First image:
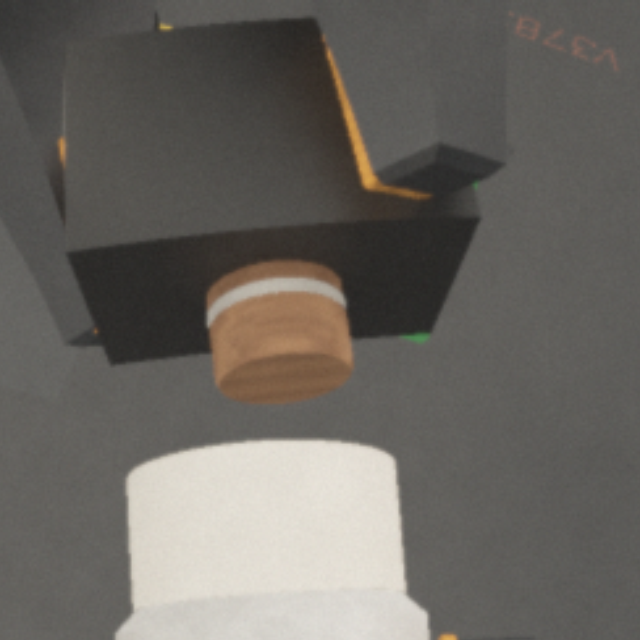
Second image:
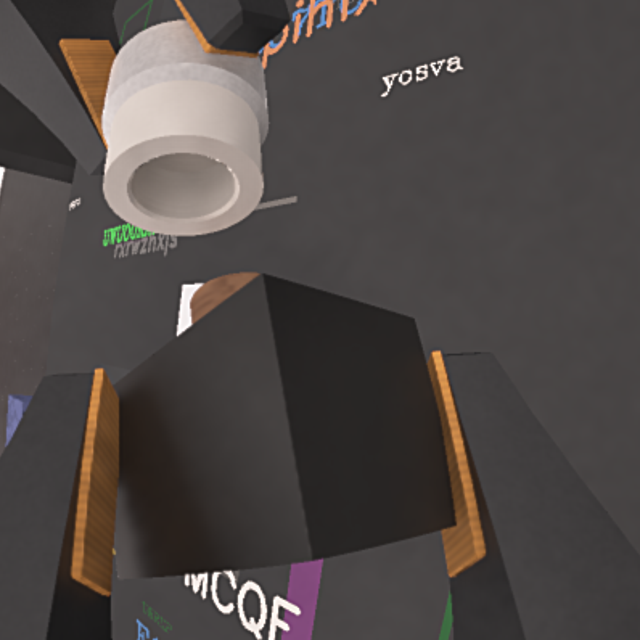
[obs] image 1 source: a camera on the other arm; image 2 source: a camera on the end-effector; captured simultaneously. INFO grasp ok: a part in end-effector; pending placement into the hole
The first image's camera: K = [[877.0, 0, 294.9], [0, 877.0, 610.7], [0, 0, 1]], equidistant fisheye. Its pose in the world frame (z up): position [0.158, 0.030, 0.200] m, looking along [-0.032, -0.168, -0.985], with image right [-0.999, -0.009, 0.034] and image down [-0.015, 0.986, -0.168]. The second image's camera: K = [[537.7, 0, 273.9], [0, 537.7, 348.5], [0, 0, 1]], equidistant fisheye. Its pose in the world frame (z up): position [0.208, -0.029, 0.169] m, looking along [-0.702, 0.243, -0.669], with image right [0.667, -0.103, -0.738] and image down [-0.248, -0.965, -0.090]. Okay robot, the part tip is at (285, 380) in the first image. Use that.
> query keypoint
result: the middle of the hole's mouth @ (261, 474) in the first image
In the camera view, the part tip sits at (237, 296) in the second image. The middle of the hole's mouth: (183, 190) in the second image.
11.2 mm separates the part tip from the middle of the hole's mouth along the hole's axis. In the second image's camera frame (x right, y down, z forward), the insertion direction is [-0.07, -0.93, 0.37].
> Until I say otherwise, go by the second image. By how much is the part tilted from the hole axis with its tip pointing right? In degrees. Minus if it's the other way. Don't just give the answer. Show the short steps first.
Tip at (237, 296)
30 mm back along its center line: (273, 524)
If it were straight, that would be at (250, 526)
The difference has a component of 22.6 px right
At about 8.54 px/mm, that's 22.6 / 8.54 = 2.6 mm
Its back end leans asin(2.6 / 30) = 5° that way, so its tip points left
Answer: -5
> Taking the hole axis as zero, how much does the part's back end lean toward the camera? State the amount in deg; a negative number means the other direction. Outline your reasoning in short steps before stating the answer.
If it were straight, the part would be seen about 62° from end-on
It's seen about 63° from end-on
Its back end leans 63 - 62 = 1° away from the camera, so its tip points toward the camera
Answer: -1
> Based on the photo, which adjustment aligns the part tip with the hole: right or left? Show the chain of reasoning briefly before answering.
Tip at (237, 296), hole at (183, 190)
Gap along the axis ≈ 11.2 mm
Pushed straight in, it lands at (234, 227)
Its miss has a component of 50.7 px right
Scale that way ≈ 7.32 px/mm
Offset = 50.7 / 7.32 = 6.9 mm
Answer: Left
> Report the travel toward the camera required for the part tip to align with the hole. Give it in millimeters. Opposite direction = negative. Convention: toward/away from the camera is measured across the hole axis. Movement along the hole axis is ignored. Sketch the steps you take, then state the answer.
The second image: tip at (237, 296), hole at (183, 190)
The first image: tip at (285, 380), hole at (261, 474)
Let g be the gap along the axis, d the offset away from the second image's camera, and s the offset to the right in the second image
s ≈ 6.9 mm
In the second image it looks 13.9 mm out along the axis: 0.78 g + 0.63 d - 0.04 s = 13.9
In the first image it looks 8.7 mm out along the axis: 0.98 g - 0.13 d - 0.17 s = 8.7
Solving: g = 11.2 mm, d = 8.6 mm
Answer: 8.6
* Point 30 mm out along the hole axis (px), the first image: (241, 148)
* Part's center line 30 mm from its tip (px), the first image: (252, 128)
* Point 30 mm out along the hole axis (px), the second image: (182, 418)
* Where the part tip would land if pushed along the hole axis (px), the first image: (293, 497)
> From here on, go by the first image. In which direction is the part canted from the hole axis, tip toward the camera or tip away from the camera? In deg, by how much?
Toward, 4°
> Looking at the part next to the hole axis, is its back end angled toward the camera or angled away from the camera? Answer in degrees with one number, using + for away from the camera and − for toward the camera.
4
